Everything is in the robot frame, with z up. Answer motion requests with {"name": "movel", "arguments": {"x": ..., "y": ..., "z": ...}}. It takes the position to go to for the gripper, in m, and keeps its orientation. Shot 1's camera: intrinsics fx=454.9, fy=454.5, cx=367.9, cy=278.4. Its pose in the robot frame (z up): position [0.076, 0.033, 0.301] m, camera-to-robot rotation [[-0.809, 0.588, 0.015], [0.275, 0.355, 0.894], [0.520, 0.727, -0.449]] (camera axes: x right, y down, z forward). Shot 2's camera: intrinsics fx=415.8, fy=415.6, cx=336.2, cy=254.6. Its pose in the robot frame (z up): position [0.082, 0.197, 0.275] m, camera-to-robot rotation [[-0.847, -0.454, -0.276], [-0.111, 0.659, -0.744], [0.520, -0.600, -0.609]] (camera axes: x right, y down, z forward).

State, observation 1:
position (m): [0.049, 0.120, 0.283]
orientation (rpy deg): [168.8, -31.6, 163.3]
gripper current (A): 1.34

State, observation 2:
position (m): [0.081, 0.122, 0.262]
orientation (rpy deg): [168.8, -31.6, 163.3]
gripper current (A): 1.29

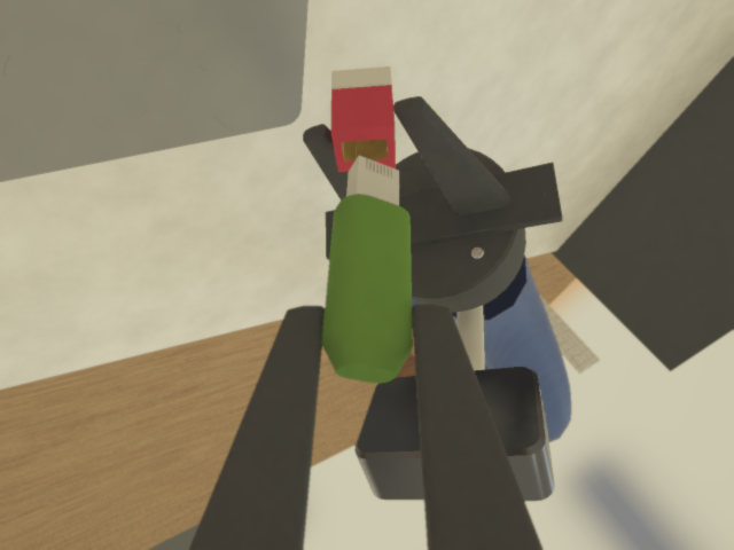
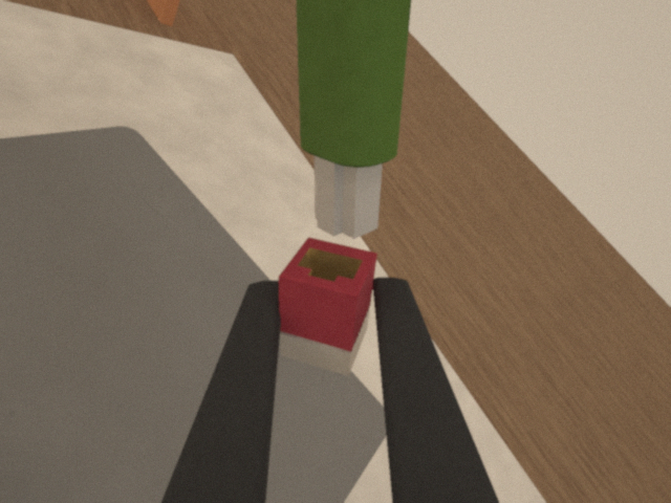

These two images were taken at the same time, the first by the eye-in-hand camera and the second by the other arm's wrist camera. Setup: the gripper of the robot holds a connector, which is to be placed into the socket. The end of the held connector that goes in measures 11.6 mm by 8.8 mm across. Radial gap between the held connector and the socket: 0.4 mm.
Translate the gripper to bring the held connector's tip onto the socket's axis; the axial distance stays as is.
{"name": "movel", "arguments": {"x": 0.083, "y": 0.123, "z": 0.261}}

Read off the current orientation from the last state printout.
[168.8, -31.6, 163.3]

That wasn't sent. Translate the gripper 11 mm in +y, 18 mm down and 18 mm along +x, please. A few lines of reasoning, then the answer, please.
Now at [0.081, 0.122, 0.262]
Move by [0.018, 0.011, -0.018]
x: 0.081 + 0.018 = 0.099
y: 0.122 + 0.011 = 0.133
z: 0.262 - 0.018 = 0.244
Final answer: {"name": "movel", "arguments": {"x": 0.099, "y": 0.133, "z": 0.244}}
